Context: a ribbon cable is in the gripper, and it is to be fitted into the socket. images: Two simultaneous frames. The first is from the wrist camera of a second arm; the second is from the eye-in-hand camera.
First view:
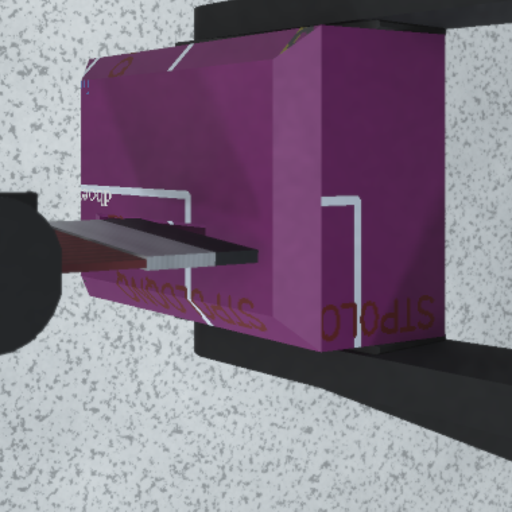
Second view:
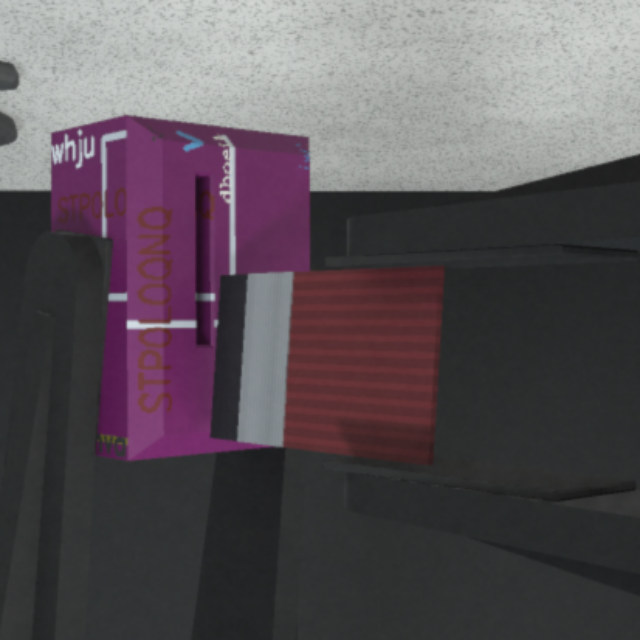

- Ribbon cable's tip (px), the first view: (193, 238)
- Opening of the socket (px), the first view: (145, 231)
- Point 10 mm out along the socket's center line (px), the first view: (48, 236)
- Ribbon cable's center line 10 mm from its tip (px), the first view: (88, 244)
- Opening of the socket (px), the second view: (205, 260)
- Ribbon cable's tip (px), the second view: (219, 356)
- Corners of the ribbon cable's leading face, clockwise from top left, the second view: (220, 275), (228, 276), (217, 438), (210, 437)
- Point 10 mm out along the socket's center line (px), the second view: (274, 255)
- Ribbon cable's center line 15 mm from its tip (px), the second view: (330, 361)
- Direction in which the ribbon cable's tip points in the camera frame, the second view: [-0.60, -0.01, 0.80]
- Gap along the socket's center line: 1.8 mm
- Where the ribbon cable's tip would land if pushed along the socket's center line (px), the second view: (207, 356)
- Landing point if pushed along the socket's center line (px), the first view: (211, 237)
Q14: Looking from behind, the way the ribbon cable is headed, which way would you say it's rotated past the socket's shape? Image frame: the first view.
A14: Clockwise.
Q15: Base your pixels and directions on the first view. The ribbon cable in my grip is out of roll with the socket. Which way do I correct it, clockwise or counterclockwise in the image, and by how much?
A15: Counterclockwise, by 5°.
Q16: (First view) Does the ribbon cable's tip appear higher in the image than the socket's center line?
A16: No
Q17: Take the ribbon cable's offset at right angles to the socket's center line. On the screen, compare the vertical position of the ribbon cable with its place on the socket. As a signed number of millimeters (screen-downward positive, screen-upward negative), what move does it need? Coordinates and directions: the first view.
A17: -0.8 mm
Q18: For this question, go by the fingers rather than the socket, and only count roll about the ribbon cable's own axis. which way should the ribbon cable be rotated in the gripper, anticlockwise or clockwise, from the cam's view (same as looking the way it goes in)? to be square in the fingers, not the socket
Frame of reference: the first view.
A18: anticlockwise
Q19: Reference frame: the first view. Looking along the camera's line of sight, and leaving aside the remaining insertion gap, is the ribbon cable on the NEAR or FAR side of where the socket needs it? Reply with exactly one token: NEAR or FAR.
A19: NEAR
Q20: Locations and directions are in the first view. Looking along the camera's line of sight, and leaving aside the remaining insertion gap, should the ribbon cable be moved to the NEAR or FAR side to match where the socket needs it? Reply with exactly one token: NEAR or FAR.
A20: FAR
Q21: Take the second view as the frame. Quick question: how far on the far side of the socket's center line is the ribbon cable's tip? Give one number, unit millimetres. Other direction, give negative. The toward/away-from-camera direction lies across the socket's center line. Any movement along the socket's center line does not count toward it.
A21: +0.1
